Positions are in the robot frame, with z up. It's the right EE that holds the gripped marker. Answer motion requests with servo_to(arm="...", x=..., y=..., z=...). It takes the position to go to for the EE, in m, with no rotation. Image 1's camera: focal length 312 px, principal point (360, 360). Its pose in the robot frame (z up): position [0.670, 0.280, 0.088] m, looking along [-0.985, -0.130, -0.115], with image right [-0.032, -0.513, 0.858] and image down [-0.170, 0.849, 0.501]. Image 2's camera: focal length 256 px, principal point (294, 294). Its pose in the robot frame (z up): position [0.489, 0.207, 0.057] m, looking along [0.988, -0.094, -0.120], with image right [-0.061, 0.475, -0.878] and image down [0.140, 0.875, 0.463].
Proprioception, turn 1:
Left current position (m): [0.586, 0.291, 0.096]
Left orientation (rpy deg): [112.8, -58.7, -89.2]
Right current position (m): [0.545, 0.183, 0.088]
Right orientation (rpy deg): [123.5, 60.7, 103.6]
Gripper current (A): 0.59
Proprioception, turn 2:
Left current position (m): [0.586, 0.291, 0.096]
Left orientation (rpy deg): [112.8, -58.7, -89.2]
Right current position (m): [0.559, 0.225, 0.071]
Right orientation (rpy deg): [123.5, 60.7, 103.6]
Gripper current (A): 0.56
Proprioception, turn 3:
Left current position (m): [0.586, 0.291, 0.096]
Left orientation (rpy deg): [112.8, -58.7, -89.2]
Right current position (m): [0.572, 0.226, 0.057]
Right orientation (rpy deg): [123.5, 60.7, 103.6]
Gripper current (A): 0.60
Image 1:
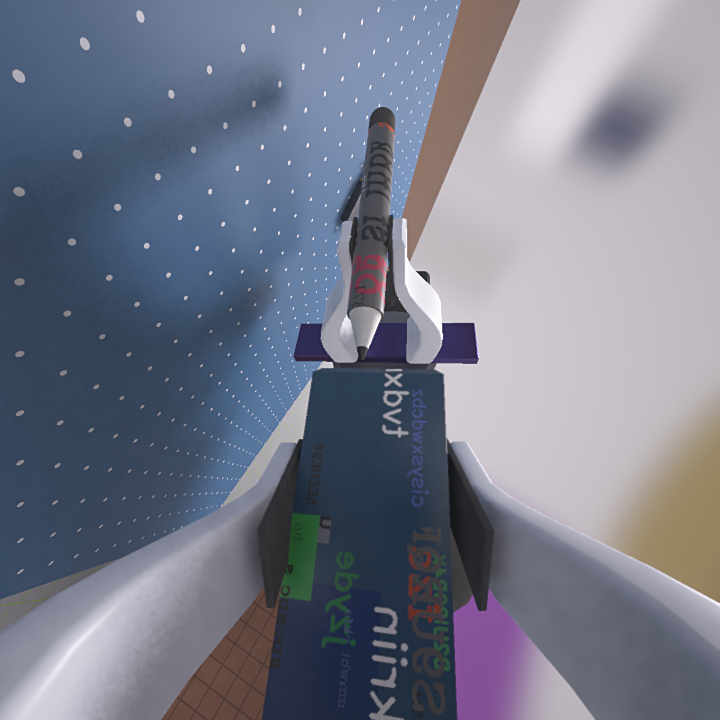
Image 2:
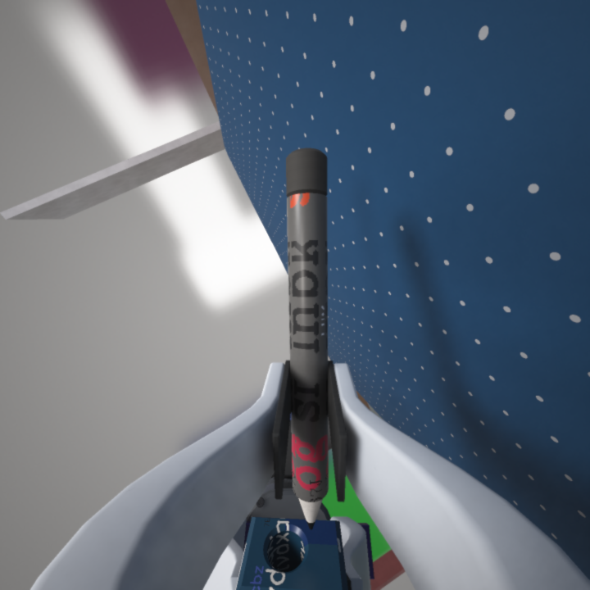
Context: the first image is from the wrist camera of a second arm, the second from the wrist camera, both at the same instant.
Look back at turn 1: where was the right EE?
[0.545, 0.183, 0.088]
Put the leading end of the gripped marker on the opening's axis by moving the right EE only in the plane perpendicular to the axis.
servo_to(arm="right", x=0.572, y=0.222, z=0.064)
